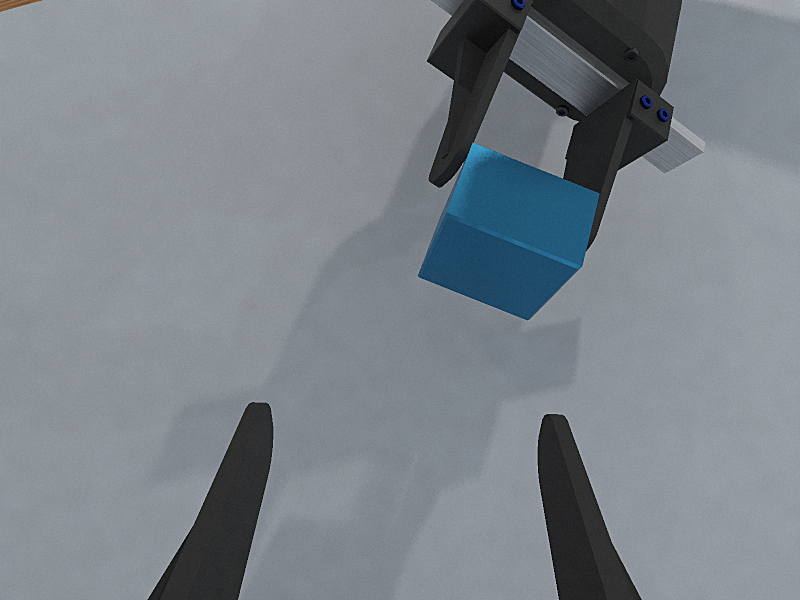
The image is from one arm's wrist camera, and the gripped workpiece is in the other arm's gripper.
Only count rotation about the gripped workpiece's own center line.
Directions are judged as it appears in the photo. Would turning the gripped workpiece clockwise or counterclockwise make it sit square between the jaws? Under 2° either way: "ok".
Clockwise
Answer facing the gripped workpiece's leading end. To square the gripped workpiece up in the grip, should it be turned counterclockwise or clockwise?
Clockwise
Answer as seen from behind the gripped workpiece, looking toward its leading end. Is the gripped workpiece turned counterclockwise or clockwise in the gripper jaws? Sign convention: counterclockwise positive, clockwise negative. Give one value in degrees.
-17
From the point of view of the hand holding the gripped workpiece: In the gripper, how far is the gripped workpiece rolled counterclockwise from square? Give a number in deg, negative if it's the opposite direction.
-17
